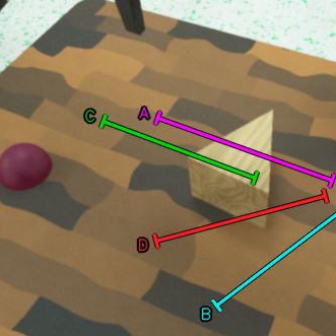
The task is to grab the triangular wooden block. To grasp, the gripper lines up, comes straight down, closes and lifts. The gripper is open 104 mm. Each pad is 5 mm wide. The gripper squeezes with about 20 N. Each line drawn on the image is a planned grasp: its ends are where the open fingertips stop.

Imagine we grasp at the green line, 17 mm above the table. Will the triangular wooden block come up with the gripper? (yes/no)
no
